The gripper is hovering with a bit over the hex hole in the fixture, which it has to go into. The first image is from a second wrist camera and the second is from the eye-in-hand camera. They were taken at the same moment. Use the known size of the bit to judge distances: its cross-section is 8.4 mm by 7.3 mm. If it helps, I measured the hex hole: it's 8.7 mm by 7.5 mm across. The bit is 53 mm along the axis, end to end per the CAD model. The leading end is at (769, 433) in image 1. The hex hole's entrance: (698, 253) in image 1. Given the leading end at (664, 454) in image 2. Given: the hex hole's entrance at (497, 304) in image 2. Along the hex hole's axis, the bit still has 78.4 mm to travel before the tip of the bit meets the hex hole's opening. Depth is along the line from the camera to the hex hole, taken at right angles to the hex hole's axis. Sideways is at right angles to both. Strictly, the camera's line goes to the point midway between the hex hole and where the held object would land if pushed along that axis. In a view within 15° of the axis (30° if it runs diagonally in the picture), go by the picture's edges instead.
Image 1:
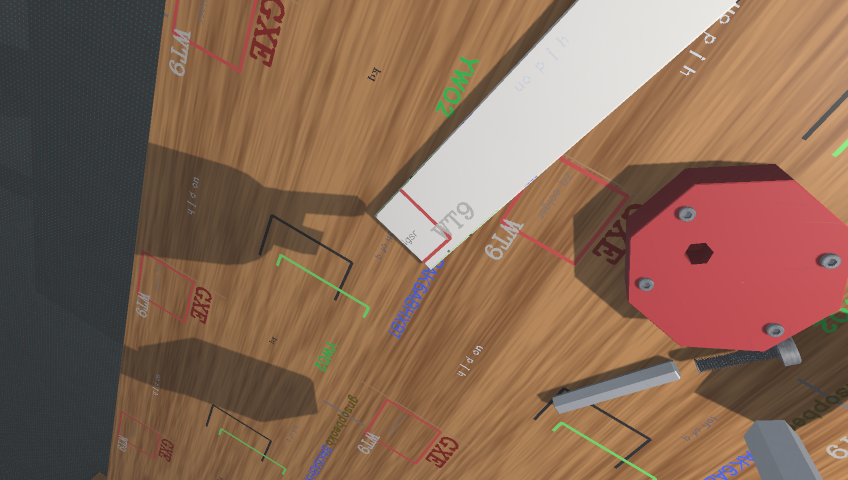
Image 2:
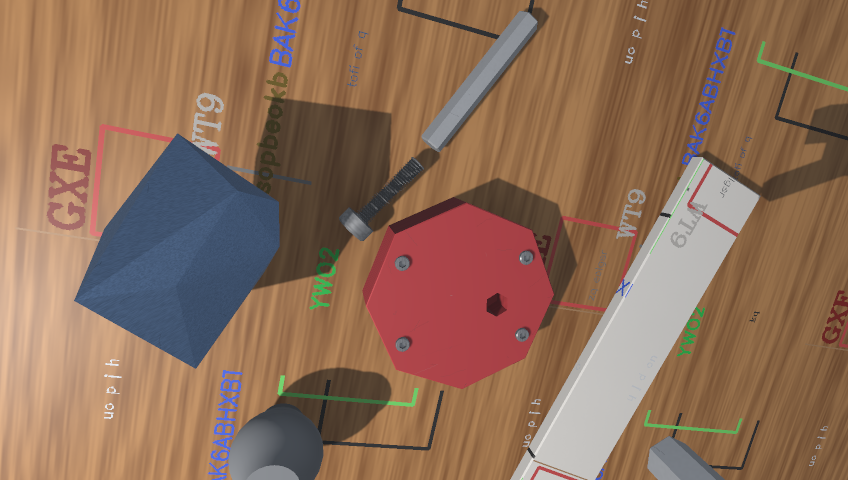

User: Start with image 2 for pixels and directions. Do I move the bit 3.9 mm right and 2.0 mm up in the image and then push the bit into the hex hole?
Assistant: Not yet. That move goes the wrong way. Move the bit 3.9 mm left and 2.0 mm up in the image. Then push it straight in.
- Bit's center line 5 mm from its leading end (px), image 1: (780, 456)
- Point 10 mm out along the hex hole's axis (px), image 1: (705, 268)
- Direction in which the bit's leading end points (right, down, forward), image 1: [0.27, -0.41, 0.87]
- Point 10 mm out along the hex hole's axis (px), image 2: (507, 315)
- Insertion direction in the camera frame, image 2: [-0.20, -0.20, 0.96]
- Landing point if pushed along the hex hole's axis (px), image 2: (507, 309)
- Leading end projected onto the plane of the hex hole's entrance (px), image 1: (689, 244)
